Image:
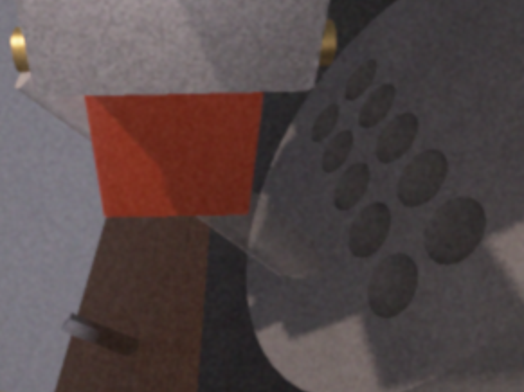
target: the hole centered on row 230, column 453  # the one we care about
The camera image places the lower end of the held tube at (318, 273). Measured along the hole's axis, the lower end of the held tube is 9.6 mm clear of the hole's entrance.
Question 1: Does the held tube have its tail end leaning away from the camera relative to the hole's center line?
no

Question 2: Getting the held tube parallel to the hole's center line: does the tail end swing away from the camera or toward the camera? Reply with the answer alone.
away

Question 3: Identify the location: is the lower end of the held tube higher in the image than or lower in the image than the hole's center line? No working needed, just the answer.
lower

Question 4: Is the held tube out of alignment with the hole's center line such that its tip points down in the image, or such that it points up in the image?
down

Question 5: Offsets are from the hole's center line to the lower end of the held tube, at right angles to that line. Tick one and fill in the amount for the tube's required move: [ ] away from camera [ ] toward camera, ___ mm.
Toward camera, 18.3 mm
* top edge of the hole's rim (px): (469, 197)
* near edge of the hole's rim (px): (481, 239)
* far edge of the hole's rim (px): (428, 221)
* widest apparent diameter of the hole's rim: 74 px
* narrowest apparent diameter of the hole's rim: 55 px
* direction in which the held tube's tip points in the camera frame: [0.72, 0.55, 0.42]
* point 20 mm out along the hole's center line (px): (366, 185)
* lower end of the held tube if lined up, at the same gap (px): (412, 208)
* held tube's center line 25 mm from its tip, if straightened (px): (218, 227)
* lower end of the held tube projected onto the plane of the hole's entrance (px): (354, 290)
